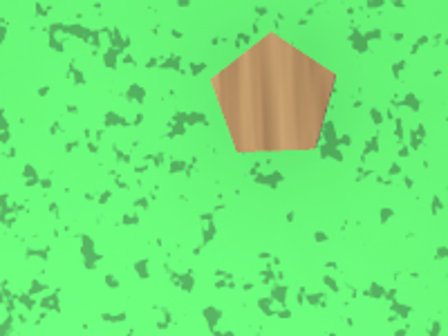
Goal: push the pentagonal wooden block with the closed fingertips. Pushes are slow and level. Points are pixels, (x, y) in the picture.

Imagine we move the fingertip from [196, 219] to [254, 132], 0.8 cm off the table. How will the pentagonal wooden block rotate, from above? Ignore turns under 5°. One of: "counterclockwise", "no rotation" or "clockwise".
no rotation
